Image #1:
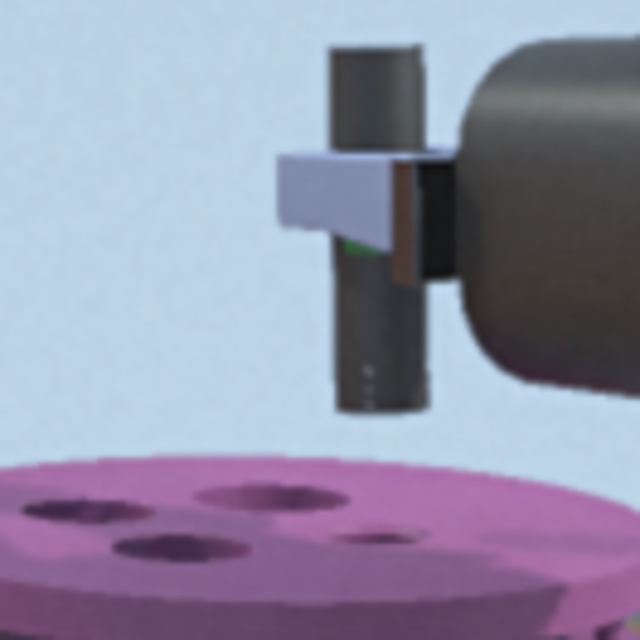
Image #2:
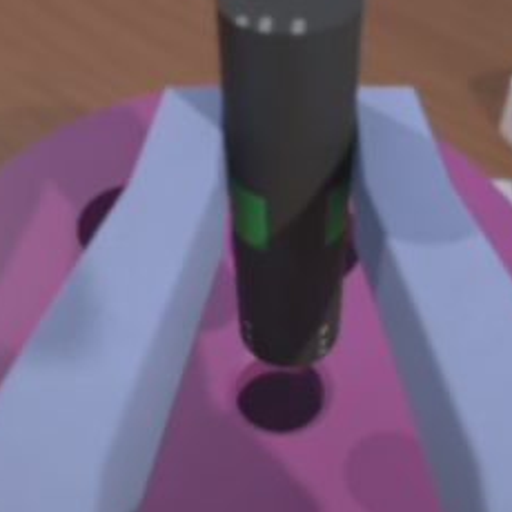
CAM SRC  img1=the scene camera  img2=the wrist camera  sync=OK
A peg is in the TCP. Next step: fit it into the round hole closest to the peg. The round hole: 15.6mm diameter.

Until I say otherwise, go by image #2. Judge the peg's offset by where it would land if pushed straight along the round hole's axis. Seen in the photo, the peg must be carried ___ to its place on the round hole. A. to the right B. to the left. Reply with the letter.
B
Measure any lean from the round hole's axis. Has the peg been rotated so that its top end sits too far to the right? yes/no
no
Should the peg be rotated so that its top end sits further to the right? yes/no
yes
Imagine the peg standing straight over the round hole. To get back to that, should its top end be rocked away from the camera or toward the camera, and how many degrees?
Toward the camera, 3 degrees.
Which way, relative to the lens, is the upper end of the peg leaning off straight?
Away from the lens
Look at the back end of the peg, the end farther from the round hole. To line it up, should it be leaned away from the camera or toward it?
Toward it
